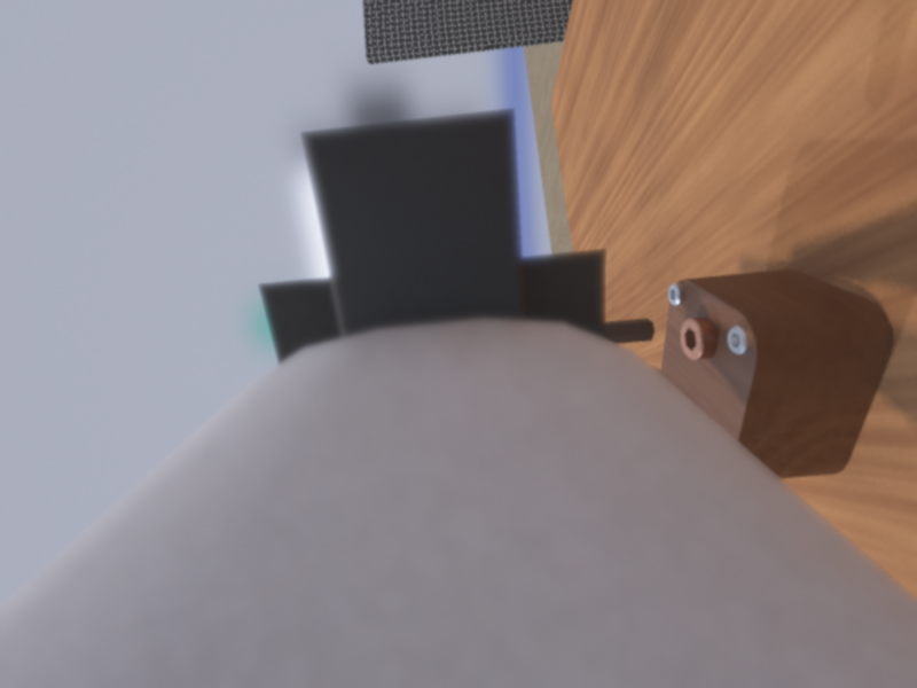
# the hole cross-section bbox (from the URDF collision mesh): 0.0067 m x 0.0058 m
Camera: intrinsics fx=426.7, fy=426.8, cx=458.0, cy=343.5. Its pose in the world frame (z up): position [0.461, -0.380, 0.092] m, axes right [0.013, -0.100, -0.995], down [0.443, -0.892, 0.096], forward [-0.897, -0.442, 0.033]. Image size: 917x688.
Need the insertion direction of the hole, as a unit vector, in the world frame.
[0.00, 0.00, -1.00]

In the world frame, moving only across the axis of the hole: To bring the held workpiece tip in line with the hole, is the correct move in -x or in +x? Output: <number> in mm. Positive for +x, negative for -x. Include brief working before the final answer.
Move down in the image ≈ 3.7 mm, along [0.46, -0.89, 0.00]
Move away from the camera ≈ 0.6 mm, along [-0.89, -0.46, 0.00]
x: 3.7 × 0.46 + 0.6 × -0.89 = 1.2 mm
So: +1.2

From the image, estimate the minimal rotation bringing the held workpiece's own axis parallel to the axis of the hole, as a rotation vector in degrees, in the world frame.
[0, 2, 0]

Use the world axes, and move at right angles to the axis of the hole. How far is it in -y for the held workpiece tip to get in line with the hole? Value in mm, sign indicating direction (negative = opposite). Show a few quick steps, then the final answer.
Move down in the image ≈ 3.7 mm, along [0.46, -0.89, 0.00]
Move away from the camera ≈ 0.6 mm, along [-0.89, -0.46, 0.00]
y: 3.7 × -0.89 + 0.6 × -0.46 = -3.6 mm
So: +3.6

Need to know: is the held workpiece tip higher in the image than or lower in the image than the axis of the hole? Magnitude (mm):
3.7 mm higher

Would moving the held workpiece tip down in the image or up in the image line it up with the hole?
Down
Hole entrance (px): (690, 339)
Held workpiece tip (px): (650, 329)
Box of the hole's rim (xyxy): [684, 327, 696, 350]
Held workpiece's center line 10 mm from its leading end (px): (613, 332)
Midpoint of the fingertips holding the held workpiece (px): (458, 341)
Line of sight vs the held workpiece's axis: 70°
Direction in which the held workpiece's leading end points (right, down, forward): [0.99, -0.08, -0.07]
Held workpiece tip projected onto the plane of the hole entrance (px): (689, 325)
